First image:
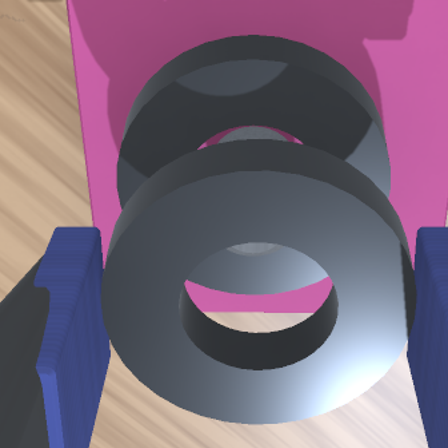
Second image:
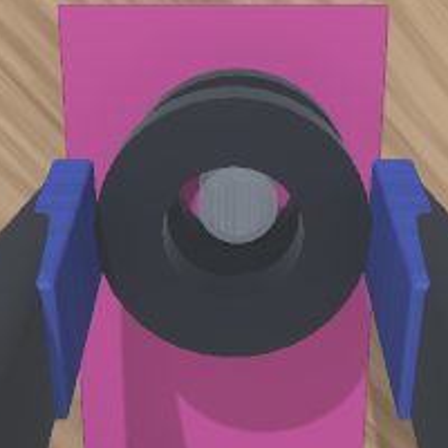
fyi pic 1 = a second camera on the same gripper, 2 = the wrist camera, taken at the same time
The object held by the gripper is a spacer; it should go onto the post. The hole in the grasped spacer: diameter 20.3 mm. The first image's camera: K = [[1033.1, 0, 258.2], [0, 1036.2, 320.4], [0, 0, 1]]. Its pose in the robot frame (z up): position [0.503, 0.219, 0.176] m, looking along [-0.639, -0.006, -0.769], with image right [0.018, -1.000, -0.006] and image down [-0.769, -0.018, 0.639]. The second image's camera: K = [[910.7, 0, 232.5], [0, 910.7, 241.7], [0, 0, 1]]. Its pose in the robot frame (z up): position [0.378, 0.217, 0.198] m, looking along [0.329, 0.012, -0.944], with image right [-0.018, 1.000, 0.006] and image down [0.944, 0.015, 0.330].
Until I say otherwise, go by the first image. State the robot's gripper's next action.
It's lined up and straight, so guide it straight on.
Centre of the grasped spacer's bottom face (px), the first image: [258, 272]
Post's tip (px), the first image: [252, 226]
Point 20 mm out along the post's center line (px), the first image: [251, 318]
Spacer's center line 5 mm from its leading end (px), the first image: [258, 295]
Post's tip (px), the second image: [237, 208]
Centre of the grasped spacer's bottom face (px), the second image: [232, 216]
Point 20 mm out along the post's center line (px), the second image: [239, 250]
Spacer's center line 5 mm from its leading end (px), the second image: [232, 227]
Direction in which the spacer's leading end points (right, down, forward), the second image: [0.00, -0.36, 0.93]
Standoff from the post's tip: 8.7 mm
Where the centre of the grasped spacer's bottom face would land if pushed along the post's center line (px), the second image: [232, 199]
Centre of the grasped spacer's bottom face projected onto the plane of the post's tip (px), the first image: [259, 235]
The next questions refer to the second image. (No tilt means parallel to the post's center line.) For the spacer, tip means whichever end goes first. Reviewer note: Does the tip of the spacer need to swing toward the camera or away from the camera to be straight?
The tip needs to swing 2° away from the camera.
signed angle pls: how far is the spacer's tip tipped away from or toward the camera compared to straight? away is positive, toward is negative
-2°
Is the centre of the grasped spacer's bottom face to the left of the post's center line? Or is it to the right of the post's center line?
Left
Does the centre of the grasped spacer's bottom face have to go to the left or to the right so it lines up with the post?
Right
